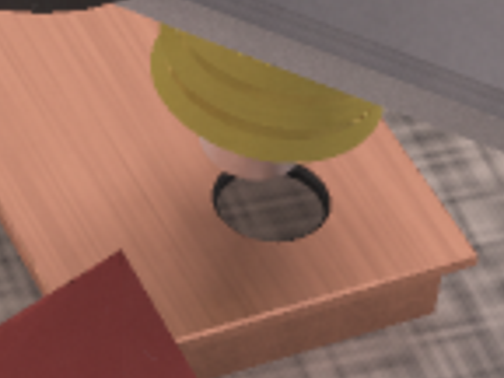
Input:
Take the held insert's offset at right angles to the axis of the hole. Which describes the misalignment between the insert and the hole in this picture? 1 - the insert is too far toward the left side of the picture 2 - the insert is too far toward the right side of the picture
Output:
1

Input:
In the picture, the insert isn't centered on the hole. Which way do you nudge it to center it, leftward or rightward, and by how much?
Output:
Rightward, 3.6 mm

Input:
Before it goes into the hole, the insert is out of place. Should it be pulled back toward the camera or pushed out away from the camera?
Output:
Pulled back

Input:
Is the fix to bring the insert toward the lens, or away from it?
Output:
Toward the lens, 2.1 mm.

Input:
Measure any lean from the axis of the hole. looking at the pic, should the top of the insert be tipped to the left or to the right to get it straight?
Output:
left
